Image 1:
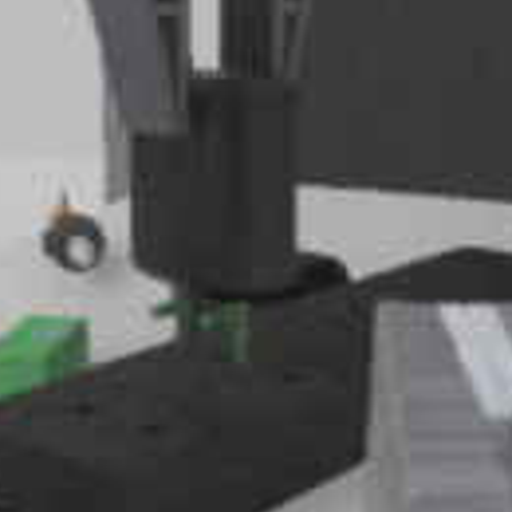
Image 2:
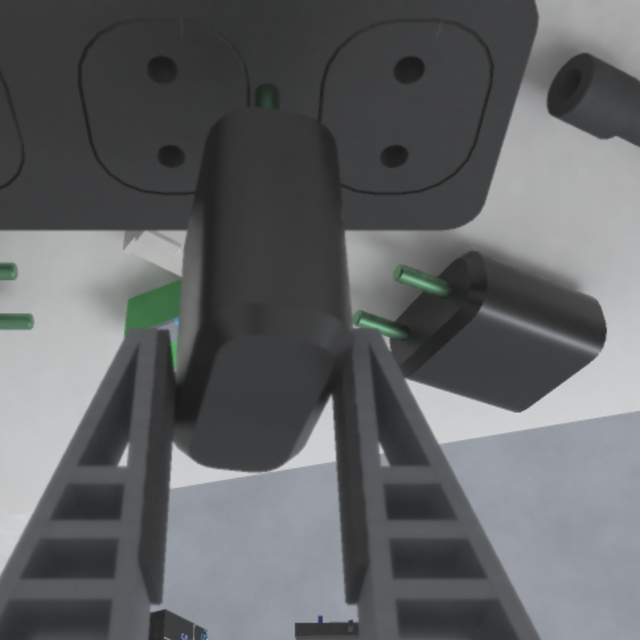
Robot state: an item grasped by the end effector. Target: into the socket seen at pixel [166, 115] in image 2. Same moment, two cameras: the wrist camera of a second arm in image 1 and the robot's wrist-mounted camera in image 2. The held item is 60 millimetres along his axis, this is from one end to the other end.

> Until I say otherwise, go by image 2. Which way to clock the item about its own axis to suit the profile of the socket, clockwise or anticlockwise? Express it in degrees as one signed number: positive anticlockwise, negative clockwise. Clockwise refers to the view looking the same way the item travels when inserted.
+12
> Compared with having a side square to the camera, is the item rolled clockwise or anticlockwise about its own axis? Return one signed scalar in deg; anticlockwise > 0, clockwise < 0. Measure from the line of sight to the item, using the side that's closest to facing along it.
-12
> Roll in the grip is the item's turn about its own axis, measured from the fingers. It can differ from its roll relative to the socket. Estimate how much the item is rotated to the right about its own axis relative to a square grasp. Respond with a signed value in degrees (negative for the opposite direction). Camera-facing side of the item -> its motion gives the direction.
+12
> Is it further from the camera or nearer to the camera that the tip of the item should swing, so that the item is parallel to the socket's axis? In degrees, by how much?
0°
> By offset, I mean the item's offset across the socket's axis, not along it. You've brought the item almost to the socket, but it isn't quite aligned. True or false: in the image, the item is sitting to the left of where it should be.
False
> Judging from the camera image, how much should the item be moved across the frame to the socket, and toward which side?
16 mm toward the left
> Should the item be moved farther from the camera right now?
Yes
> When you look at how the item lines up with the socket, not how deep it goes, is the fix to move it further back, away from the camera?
Yes
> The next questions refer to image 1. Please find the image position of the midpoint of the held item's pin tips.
(211, 355)
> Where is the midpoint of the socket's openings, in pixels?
(256, 367)
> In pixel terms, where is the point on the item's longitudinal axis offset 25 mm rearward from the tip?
(210, 240)
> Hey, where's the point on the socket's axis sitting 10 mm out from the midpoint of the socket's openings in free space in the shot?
(257, 324)
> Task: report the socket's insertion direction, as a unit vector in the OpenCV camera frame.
[0.02, 0.92, 0.39]
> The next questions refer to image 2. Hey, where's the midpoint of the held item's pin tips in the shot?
(255, 137)
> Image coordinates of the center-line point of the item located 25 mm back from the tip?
(255, 235)
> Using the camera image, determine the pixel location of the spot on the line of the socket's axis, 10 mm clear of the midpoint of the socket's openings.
(163, 150)
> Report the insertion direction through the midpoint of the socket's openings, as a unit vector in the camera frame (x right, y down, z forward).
[0.00, -0.82, 0.57]
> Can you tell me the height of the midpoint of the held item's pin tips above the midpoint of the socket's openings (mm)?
7
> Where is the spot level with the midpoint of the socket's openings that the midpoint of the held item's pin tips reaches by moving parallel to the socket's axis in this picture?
(255, 112)
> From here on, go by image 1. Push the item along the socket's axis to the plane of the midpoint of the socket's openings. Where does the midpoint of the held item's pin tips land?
(211, 386)
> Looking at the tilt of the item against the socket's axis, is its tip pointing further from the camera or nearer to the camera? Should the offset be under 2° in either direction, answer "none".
none
